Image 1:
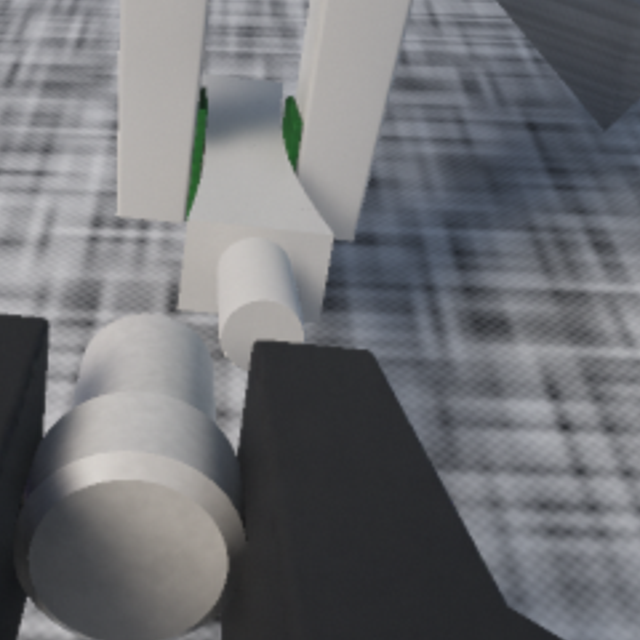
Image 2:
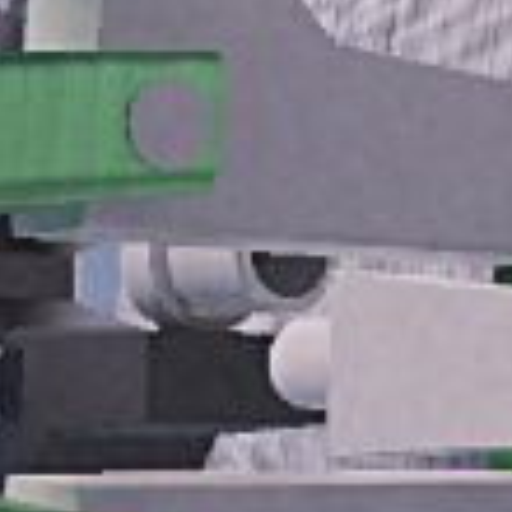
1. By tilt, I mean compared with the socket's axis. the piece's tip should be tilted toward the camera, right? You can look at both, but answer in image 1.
yes

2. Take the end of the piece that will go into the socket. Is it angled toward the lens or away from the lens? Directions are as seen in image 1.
Away from the lens

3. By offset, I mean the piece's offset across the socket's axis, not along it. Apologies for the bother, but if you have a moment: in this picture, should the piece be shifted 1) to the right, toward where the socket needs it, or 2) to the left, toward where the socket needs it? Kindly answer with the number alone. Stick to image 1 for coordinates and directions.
2

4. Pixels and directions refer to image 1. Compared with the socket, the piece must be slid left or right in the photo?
Left

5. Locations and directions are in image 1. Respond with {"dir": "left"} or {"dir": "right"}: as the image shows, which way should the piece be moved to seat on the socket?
{"dir": "left"}
